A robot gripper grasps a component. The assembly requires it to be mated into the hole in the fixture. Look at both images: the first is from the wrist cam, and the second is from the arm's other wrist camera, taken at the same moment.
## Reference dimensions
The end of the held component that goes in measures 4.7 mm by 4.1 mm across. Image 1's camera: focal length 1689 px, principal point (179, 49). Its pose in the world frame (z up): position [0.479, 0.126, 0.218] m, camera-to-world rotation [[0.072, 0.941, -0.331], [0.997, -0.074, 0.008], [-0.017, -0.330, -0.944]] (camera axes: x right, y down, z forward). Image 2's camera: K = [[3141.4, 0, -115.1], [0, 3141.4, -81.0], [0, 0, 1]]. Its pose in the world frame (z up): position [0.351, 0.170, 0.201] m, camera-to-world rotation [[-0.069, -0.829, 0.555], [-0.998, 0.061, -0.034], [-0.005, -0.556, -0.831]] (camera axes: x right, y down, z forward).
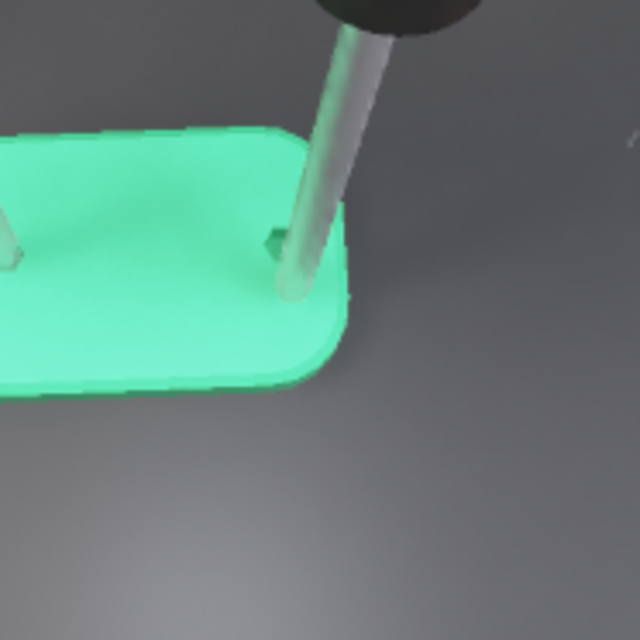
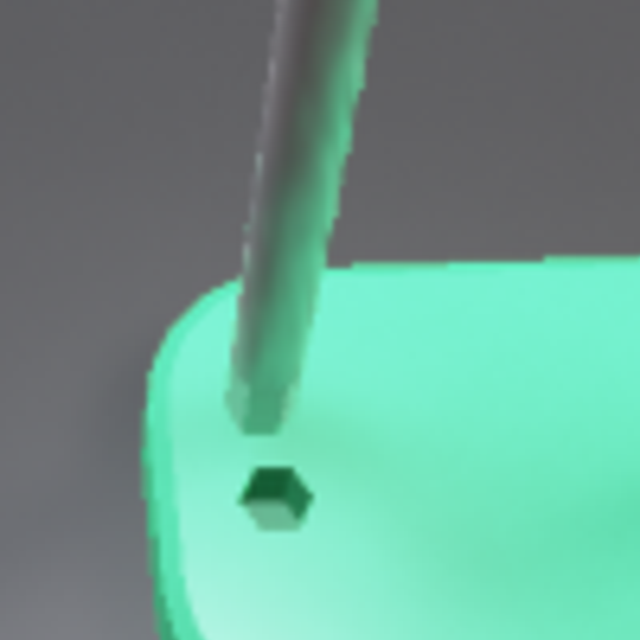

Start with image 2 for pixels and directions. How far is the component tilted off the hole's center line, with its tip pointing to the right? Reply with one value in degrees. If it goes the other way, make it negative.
1
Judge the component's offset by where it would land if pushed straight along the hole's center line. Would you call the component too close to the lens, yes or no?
No
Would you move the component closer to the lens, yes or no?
Yes
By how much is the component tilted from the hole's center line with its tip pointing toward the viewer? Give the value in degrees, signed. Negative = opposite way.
-7
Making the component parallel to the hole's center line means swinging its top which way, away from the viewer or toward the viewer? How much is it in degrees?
Away, 7°
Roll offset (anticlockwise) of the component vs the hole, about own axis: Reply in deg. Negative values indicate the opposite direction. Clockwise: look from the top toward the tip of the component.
-5
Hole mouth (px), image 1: (283, 244)
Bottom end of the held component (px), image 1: (292, 287)
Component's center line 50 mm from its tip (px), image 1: (338, 130)
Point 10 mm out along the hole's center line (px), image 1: (287, 225)
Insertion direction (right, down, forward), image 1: [0.02, 0.33, 0.94]
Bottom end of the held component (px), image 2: (259, 406)
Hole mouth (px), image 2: (276, 498)
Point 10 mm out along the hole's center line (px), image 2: (291, 435)
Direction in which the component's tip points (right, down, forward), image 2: [0.05, 0.46, 0.89]
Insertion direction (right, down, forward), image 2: [0.01, 0.56, 0.83]
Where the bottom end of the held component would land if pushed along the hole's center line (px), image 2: (257, 416)
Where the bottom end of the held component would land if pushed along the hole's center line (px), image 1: (291, 290)
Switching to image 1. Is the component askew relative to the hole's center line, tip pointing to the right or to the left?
Left
